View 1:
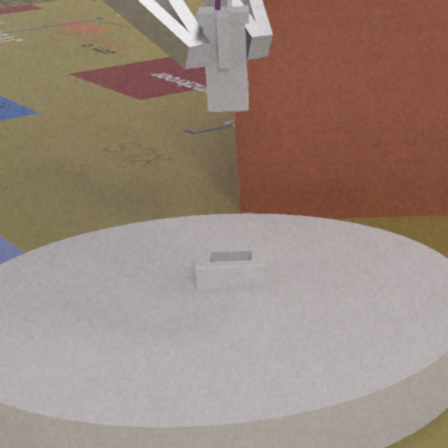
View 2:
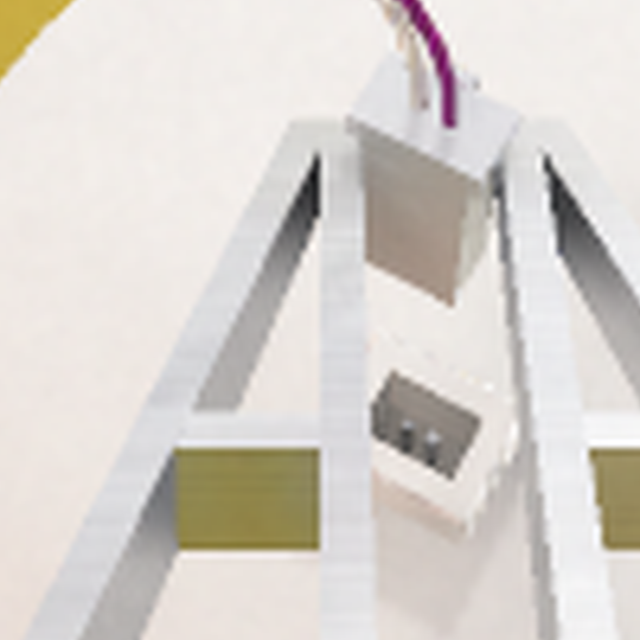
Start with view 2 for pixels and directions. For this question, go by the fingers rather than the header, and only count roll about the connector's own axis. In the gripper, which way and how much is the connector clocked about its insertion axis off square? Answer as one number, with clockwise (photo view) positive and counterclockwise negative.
29°

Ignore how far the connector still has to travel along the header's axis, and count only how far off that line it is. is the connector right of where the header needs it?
no

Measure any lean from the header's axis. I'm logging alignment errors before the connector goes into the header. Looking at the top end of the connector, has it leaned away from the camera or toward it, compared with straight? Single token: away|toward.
away
